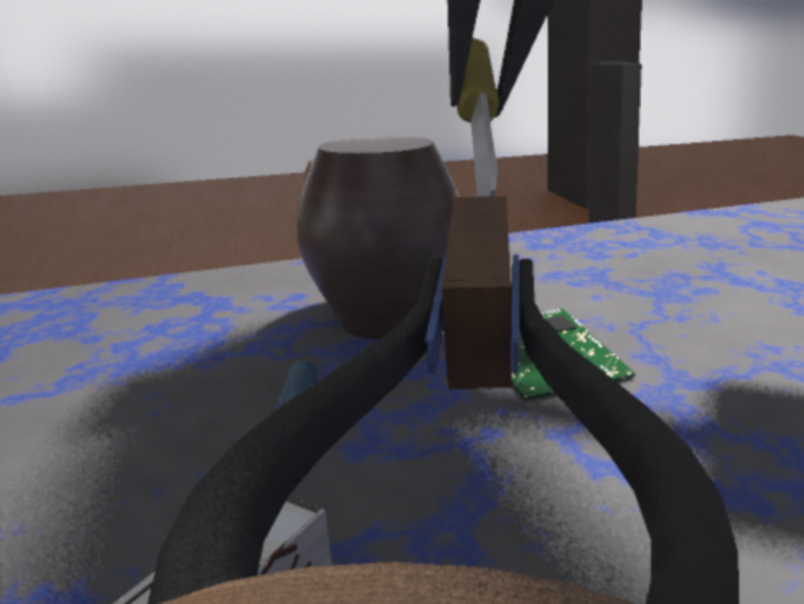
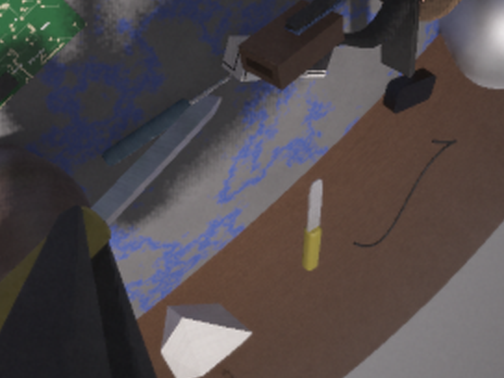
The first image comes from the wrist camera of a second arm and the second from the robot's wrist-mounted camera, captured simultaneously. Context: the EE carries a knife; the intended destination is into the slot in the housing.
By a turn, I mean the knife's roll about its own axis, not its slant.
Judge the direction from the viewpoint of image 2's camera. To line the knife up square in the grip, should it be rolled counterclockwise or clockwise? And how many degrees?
0°
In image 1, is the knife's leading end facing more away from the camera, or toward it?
Toward
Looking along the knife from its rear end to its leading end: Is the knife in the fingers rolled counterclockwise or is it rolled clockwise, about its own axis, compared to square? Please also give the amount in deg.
0°
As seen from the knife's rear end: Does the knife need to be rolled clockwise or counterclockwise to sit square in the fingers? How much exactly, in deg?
0°
